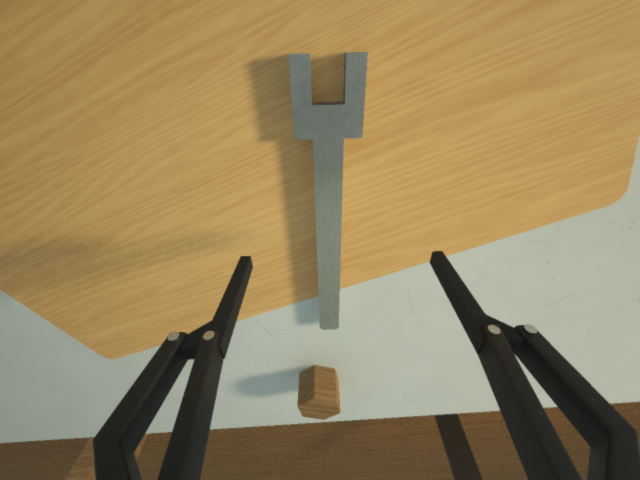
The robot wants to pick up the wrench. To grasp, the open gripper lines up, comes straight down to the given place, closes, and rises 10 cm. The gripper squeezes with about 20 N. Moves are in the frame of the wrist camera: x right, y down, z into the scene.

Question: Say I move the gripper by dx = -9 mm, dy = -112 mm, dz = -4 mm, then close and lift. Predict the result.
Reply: It slips out as the fingers close.

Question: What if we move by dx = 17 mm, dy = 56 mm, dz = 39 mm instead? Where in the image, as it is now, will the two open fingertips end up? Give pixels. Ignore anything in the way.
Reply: (286, 331) and (432, 329)

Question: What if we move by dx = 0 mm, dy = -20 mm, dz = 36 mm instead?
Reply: (264, 230) and (411, 226)

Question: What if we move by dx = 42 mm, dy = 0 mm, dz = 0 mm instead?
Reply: (320, 261) and (500, 257)

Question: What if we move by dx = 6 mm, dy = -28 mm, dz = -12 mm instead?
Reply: (257, 214) and (450, 209)

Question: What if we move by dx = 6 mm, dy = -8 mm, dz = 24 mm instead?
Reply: (268, 247) and (425, 243)

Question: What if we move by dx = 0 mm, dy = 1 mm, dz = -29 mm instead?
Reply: (237, 268) and (454, 263)

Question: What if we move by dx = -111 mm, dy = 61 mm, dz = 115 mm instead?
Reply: (172, 312) and (277, 309)
